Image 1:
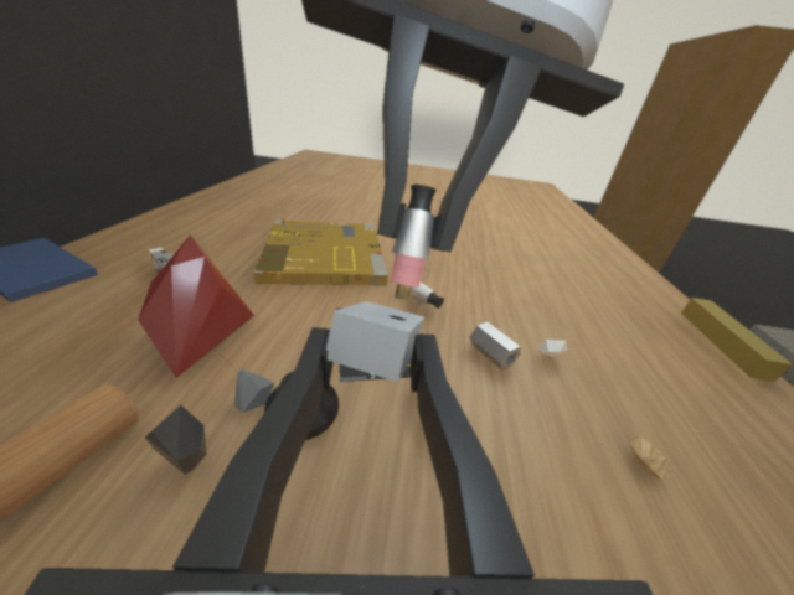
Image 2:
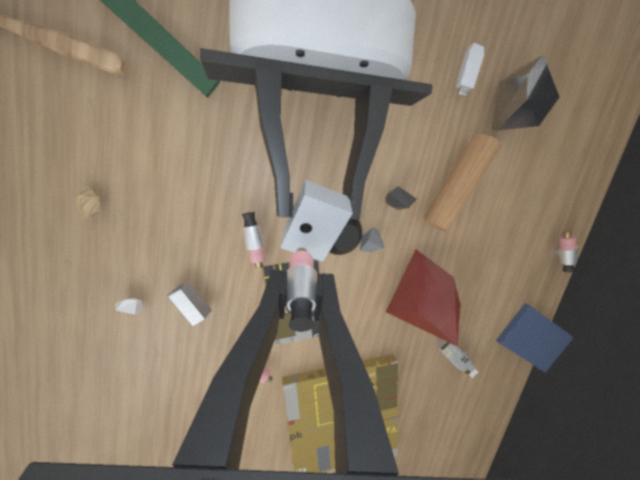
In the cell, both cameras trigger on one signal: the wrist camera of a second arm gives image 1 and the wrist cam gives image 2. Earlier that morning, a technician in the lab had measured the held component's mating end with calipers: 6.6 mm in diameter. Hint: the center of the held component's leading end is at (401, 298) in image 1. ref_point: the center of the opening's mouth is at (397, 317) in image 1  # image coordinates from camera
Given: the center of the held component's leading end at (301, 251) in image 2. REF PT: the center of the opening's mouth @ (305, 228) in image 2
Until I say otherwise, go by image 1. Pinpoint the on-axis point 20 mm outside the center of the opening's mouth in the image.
(408, 270)

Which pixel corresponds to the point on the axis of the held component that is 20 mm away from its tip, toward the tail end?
(410, 254)

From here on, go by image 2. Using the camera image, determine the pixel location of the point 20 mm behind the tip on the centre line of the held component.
(301, 276)

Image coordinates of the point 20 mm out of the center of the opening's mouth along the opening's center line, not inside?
(305, 250)

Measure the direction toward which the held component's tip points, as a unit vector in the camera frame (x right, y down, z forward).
[-0.04, -0.64, 0.77]

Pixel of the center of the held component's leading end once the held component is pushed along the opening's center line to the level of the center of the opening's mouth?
(301, 244)

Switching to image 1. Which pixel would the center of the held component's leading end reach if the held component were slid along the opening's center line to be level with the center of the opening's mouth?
(398, 312)

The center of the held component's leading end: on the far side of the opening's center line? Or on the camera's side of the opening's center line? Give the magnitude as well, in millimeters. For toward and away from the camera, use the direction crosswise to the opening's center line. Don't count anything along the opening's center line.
12 mm to the far side

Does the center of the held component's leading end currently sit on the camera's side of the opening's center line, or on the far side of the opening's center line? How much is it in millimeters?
12 mm to the far side

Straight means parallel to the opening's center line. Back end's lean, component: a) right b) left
b

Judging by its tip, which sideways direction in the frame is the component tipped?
Right
